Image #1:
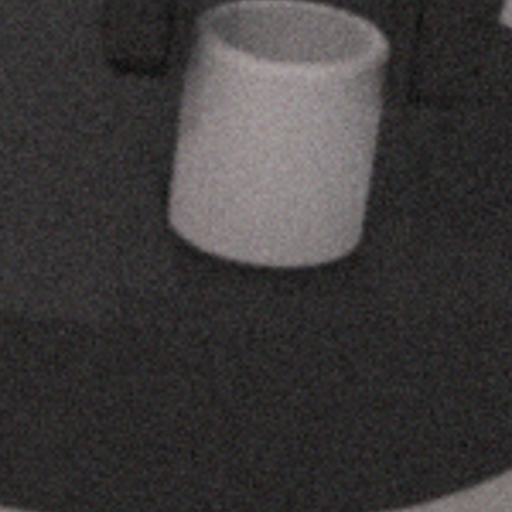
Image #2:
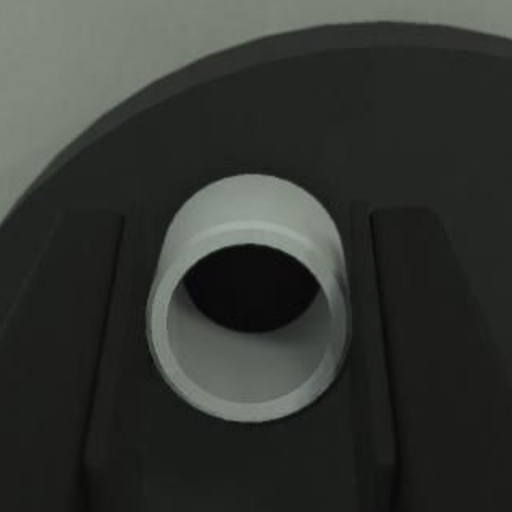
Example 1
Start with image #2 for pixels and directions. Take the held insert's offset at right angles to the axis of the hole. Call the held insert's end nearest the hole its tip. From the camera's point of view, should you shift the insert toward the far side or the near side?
The far side
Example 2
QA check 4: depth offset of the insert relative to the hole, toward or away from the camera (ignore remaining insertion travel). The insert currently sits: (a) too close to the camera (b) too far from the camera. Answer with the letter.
a
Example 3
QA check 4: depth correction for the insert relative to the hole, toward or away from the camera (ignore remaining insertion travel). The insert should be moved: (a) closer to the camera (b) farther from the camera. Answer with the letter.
b
